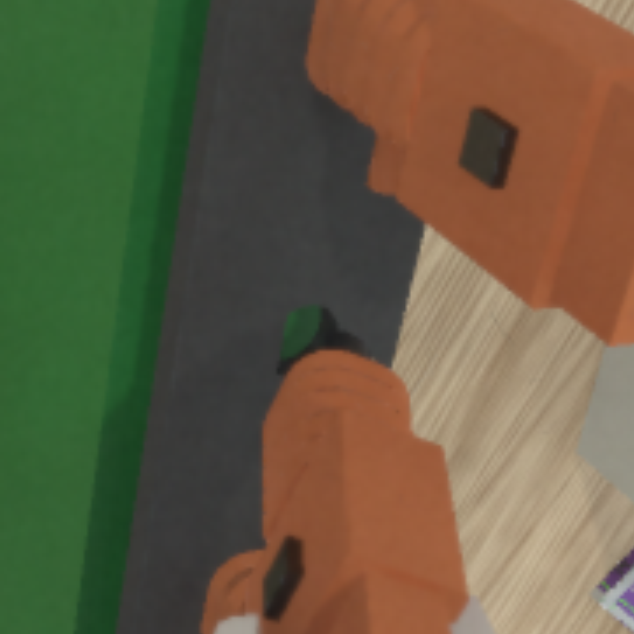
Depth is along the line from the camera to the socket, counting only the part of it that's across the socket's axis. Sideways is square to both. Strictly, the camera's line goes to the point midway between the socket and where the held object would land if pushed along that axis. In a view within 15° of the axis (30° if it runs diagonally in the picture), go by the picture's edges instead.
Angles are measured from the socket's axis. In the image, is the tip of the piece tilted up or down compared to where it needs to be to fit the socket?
up

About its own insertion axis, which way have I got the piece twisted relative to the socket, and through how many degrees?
Clockwise, through 13 degrees.

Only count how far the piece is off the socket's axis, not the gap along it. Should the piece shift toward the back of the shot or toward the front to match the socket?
Toward the back

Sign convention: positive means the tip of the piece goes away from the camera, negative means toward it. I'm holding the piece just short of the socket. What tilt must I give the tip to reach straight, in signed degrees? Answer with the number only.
-21
